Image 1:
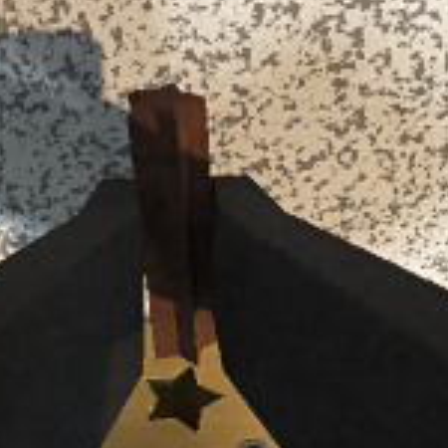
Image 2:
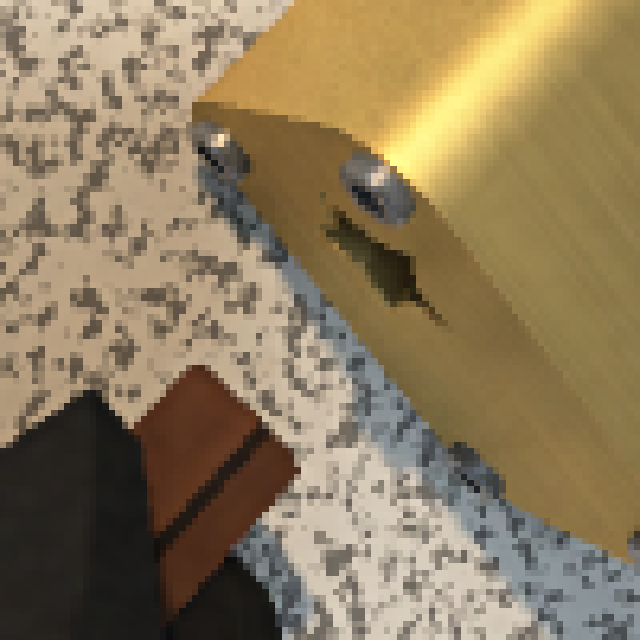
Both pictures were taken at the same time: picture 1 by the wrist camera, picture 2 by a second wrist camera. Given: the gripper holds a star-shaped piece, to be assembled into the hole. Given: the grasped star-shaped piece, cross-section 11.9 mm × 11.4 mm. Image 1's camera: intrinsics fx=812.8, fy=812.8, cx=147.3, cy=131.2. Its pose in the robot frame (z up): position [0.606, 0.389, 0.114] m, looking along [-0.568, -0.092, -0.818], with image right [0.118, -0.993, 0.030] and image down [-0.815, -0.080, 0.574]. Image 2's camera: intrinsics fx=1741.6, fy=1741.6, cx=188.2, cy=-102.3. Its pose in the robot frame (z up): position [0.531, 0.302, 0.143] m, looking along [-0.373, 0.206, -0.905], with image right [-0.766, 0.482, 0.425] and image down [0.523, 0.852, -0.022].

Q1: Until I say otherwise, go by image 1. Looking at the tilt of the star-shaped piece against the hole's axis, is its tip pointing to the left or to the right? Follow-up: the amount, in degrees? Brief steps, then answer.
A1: Tip at (185, 344)
30 mm back along its center line: (171, 200)
If it were straight, that would be at (185, 211)
The difference has a component of 14.4 px to the left
At about 6.59 px/mm, that's 14.4 / 6.59 = 2.2 mm
Its back end leans asin(2.2 / 30) = 4° that way, so its tip points to the right
Answer: right, 4°

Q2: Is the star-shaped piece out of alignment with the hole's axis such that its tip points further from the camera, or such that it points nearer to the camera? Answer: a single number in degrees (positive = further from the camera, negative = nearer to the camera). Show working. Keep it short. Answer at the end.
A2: Tip at (185, 344)
30 mm back along its center line: (171, 200)
If it were straight, that would be at (185, 211)
The difference has a component of 12.5 px further from the camera
At about 4.28 px/mm, that's 12.5 / 4.28 = 2.9 mm
Its back end leans asin(2.9 / 30) = 6° that way, so its tip points nearer to the camera
Answer: -6
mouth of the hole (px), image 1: (180, 396)
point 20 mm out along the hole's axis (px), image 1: (181, 322)
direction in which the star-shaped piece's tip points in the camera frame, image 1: [0.09, 0.87, 0.49]
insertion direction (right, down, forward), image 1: [0.02, 0.82, 0.57]
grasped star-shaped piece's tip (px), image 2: (247, 408)
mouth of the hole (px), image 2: (376, 264)
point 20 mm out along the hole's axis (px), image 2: (209, 445)
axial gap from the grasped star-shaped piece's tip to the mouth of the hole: 16.1 mm
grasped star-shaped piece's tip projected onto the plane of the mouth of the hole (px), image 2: (381, 262)
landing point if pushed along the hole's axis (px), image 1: (184, 403)
